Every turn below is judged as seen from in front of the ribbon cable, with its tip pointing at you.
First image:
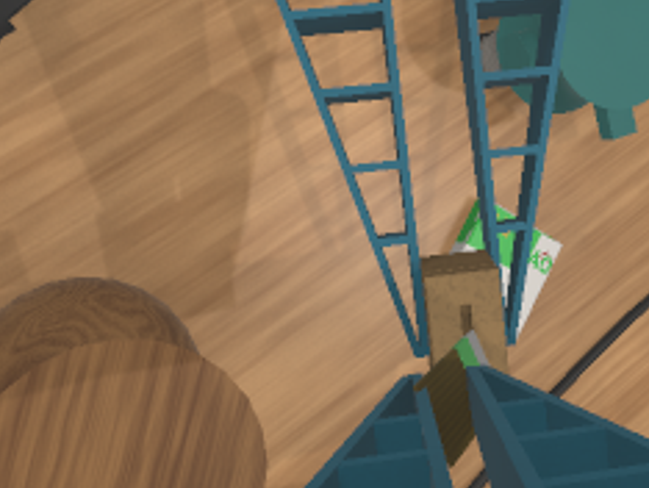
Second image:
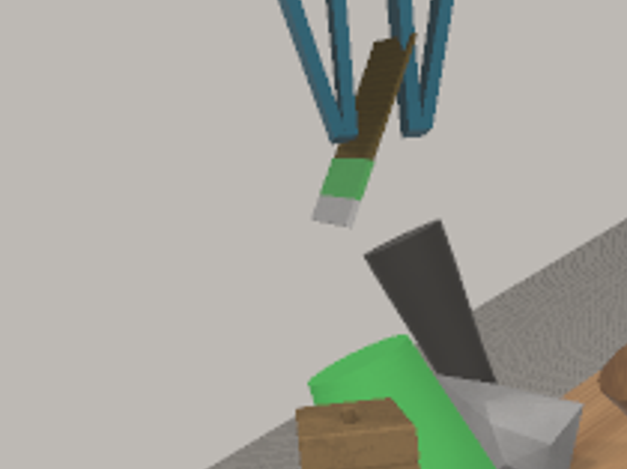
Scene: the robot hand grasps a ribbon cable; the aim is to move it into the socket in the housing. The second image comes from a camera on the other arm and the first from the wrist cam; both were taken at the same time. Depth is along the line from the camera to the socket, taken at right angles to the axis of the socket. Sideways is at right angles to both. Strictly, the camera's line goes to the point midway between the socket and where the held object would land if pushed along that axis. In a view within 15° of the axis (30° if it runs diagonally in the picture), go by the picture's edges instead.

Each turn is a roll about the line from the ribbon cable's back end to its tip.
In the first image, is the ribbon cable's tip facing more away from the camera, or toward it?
away
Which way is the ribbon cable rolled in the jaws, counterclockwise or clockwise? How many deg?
clockwise, 19.4°
